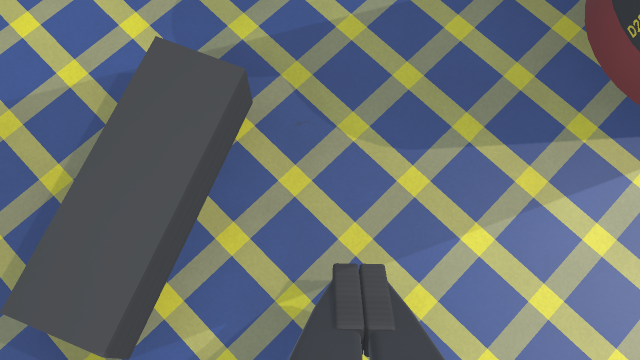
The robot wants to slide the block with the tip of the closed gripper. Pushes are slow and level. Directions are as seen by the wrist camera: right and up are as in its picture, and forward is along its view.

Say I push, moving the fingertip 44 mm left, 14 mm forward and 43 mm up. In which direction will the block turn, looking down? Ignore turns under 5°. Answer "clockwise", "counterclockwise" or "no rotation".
counterclockwise
